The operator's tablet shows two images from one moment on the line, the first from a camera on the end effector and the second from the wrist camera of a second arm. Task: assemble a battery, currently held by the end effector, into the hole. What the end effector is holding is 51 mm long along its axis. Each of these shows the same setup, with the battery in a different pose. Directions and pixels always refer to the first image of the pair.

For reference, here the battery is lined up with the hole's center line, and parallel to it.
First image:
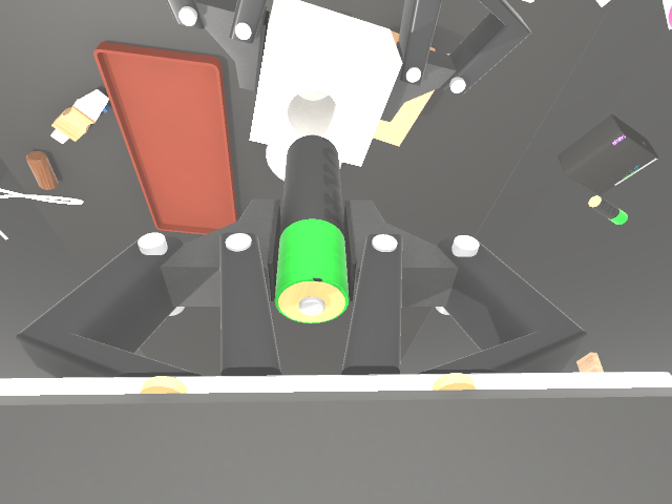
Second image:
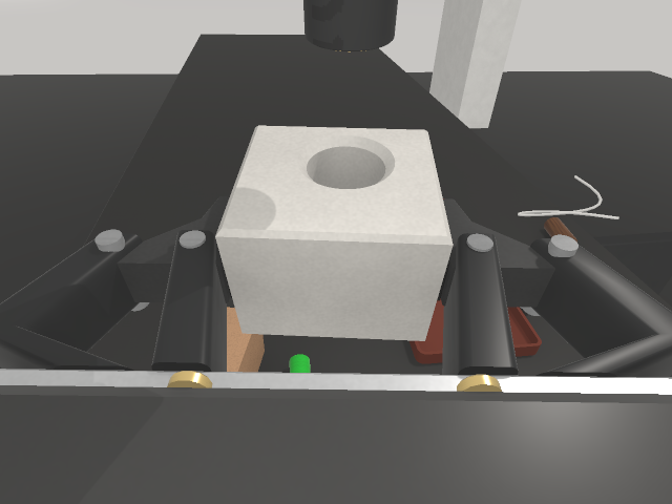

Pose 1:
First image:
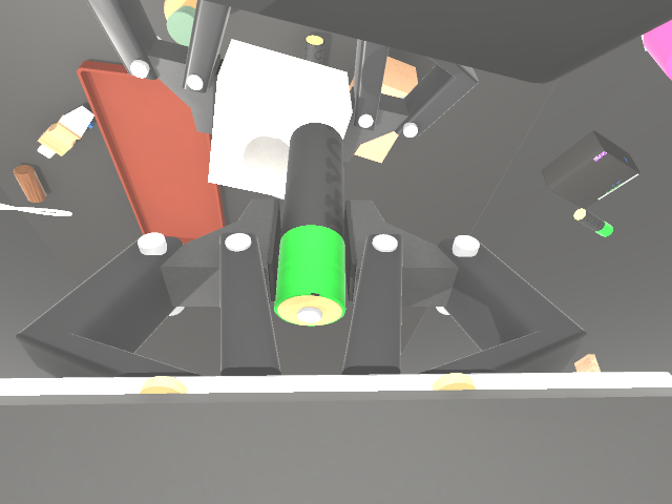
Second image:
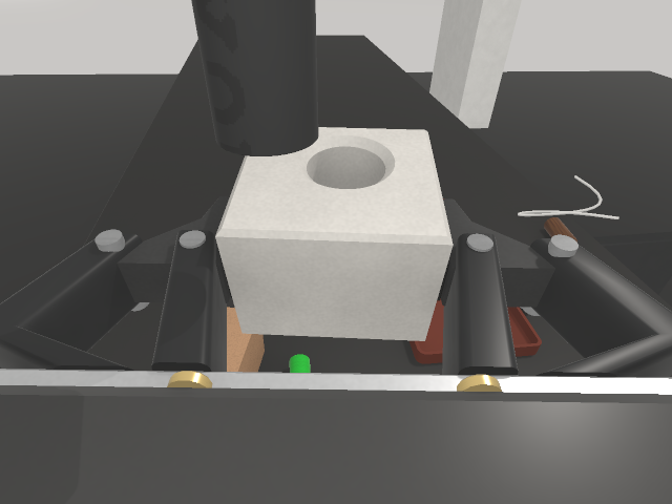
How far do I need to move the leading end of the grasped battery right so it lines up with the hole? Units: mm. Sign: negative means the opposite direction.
-13.5
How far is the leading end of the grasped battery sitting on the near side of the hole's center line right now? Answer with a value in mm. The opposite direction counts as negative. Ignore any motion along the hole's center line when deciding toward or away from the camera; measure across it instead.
+17.3
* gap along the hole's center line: 15.3 mm

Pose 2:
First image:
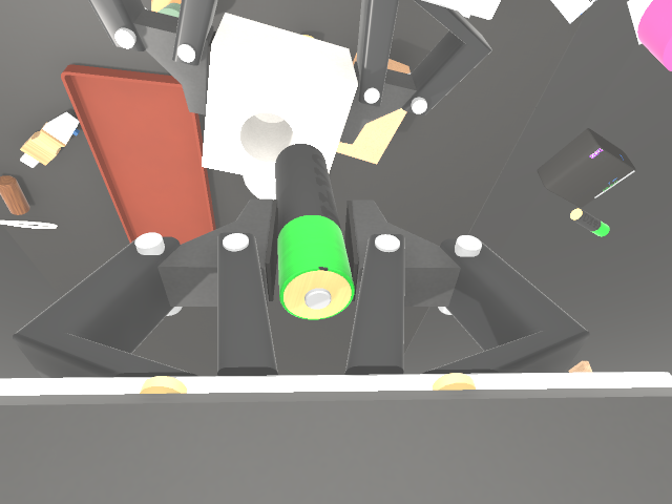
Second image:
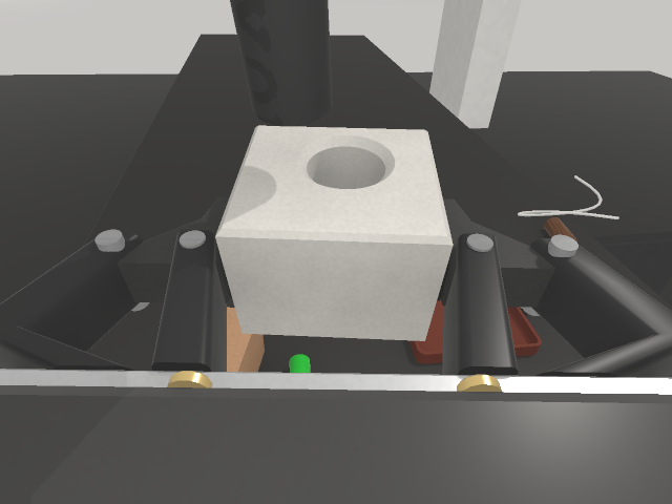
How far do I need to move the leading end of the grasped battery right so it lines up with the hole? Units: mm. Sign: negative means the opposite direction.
-9.8
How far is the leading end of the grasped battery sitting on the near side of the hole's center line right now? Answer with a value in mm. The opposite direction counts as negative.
-0.6
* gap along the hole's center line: 11.5 mm
